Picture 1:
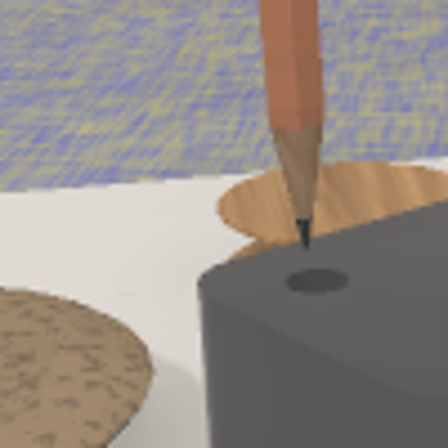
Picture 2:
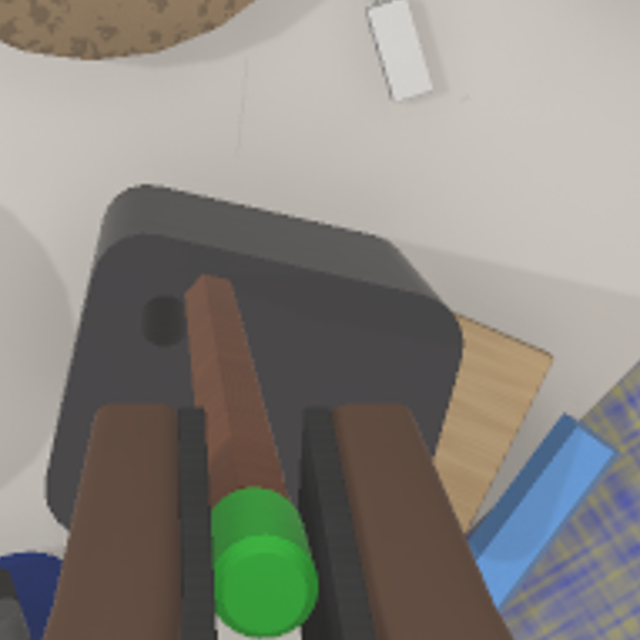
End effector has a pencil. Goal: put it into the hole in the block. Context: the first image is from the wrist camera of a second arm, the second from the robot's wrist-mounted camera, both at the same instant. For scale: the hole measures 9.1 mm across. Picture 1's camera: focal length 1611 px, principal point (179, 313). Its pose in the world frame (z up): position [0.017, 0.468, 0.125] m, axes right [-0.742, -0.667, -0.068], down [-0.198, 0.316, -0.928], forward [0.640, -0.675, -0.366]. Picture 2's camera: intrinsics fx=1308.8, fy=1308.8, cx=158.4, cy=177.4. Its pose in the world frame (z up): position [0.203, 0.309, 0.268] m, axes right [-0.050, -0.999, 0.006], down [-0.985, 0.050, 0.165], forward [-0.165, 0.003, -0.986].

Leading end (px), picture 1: (306, 247)
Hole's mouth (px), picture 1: (317, 280)
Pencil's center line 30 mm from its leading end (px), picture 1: (289, 31)
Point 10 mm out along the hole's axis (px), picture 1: (314, 208)
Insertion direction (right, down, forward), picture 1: [0.07, 0.93, 0.37]
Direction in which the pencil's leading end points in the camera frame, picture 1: [0.10, 0.93, 0.34]
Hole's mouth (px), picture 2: (164, 321)
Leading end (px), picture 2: (207, 276)
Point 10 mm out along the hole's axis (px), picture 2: (165, 337)
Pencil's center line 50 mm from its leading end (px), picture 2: (220, 352)
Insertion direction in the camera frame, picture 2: [-0.01, -0.16, 0.99]
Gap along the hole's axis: 1.0 mm
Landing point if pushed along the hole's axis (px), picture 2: (206, 275)
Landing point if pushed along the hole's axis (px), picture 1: (306, 253)

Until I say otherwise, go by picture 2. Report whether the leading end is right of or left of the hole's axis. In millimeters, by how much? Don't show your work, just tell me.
Right, 7.2 mm

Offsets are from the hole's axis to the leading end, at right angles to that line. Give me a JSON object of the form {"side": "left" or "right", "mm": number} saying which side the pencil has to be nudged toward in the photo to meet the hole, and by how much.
{"side": "left", "mm": 7.2}

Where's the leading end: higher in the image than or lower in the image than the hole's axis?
Higher

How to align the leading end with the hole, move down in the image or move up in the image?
Down

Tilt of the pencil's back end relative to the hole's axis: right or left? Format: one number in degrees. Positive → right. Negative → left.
0

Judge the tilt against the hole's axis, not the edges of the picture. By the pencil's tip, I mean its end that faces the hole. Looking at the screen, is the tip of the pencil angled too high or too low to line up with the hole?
Too low

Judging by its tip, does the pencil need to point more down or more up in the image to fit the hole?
up
